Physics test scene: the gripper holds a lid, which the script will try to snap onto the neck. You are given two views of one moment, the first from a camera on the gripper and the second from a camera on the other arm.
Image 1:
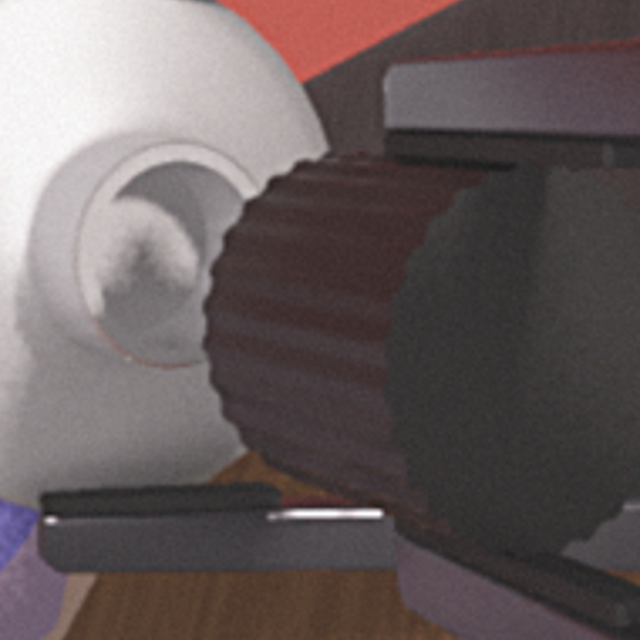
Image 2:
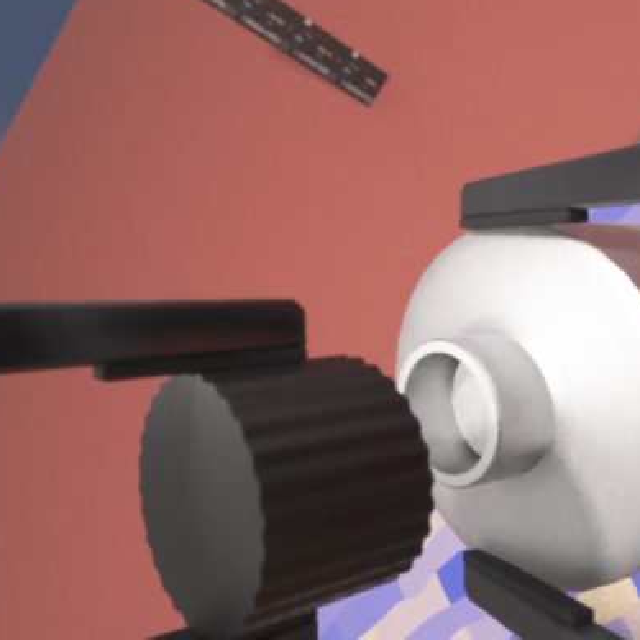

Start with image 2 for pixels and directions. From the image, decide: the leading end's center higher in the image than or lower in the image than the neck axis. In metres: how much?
0.0055 m lower
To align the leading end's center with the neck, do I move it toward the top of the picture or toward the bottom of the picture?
Up
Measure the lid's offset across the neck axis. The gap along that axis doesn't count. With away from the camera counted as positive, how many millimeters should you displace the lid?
4.3 mm
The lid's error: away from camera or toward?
Toward the camera.
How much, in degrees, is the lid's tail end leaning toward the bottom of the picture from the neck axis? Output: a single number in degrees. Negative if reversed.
1
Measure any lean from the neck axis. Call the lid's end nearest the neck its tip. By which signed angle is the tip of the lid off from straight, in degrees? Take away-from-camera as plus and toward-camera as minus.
+3°
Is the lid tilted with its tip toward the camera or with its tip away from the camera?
It's tilted 3° with its tip away from the camera.
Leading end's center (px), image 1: (343, 317)
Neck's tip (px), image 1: (178, 254)
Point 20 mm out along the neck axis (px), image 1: (275, 274)
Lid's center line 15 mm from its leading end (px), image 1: (447, 338)
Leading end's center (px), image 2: (353, 466)
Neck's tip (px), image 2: (443, 412)
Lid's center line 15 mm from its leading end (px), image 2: (267, 485)
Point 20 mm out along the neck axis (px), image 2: (347, 429)
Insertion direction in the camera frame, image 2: [0.84, -0.01, 0.54]
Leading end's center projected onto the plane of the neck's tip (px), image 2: (468, 443)
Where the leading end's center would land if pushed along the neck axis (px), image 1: (223, 289)
